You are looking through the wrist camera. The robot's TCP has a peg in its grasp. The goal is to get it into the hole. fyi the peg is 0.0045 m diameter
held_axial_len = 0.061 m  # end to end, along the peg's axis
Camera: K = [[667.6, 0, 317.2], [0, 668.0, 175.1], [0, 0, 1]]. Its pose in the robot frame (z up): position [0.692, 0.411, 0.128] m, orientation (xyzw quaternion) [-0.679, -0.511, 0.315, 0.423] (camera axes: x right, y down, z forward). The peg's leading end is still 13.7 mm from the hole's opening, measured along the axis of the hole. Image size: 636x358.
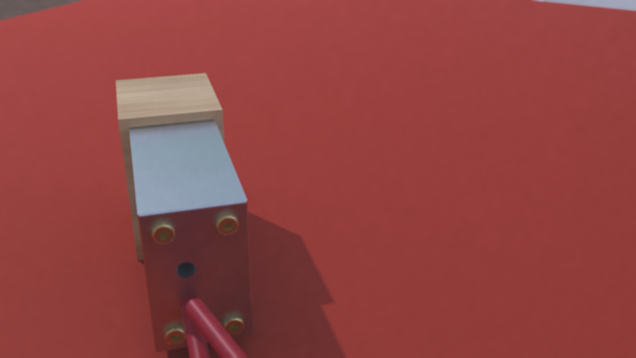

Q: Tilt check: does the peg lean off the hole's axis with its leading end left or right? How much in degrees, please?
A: 17° left
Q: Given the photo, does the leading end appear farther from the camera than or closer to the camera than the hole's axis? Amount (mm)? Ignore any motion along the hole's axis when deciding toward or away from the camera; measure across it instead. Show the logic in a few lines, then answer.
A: Leading end at (193, 305), hole at (186, 270)
Gap along the axis ≈ 13.7 mm
Pushed straight in, it lands at (186, 273)
Its miss has a component of 3.9 px farther from the camera
Scale that way ≈ 3.27 px/mm
Offset = 3.9 / 3.27 = 1.2 mm
So: 1.2 mm farther
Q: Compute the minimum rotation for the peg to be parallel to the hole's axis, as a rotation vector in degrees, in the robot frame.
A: [0, -1, -18]
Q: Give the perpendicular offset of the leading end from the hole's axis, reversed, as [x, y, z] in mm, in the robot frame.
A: [0.0, -0.1, 1.2]
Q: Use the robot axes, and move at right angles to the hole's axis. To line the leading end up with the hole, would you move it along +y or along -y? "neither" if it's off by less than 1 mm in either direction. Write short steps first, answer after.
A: Move right ≈ 0.0 mm, along [0.00, 1.00, 0.08]
Move farther from the camera ≈ -1.2 mm, along [0.00, 0.08, -1.00]
y: 0.0 × 1.0 + -1.2 × 0.08 = -0.1 mm
So: neither
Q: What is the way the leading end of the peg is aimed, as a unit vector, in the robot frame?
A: [-0.95, -0.30, 0.01]
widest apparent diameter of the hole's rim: 19 px
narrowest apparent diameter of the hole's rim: 16 px
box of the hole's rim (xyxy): [176, 262, 195, 278]
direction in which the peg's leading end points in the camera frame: [-0.56, -0.38, 0.74]
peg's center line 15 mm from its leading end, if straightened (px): (201, 346)
